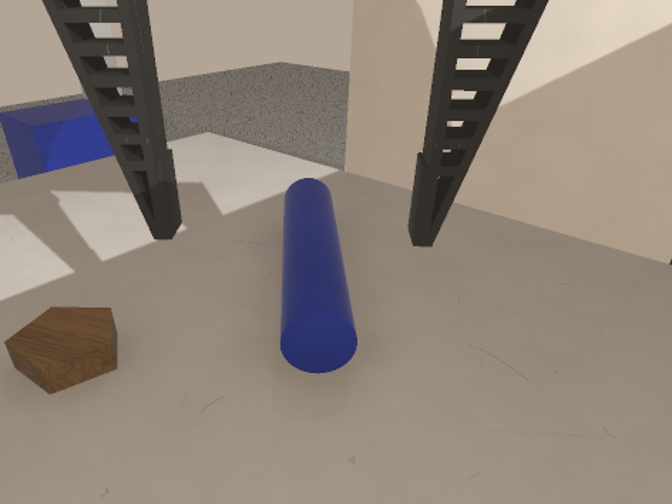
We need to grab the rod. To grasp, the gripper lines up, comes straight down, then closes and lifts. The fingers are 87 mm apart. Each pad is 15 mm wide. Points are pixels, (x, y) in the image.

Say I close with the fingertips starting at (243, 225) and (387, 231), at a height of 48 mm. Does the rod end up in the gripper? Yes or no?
No
